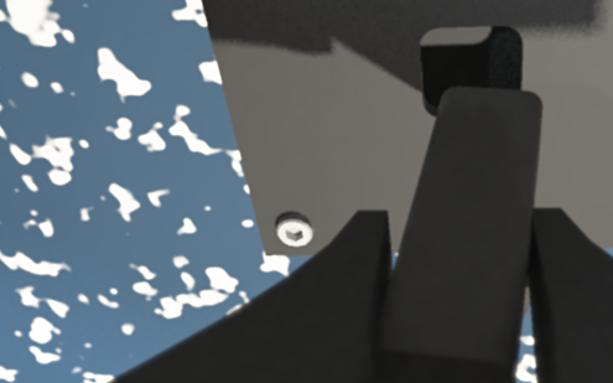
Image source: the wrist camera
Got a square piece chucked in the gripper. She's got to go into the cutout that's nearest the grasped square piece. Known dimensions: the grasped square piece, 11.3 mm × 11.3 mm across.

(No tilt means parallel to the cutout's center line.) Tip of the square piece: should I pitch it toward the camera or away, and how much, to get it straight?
Away, 2.6°
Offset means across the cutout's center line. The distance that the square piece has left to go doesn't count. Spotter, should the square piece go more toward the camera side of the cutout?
Yes
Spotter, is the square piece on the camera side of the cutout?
No
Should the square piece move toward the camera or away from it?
toward
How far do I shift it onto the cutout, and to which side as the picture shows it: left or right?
1.9 mm to the left
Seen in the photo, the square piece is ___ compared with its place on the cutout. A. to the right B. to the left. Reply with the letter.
A
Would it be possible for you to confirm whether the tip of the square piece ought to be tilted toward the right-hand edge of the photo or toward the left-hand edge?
It ought to be tilted toward the left-hand edge.
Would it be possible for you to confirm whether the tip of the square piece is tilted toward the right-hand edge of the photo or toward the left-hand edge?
It is tilted toward the right-hand edge.
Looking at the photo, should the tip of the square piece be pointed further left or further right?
It should be pointed further left.
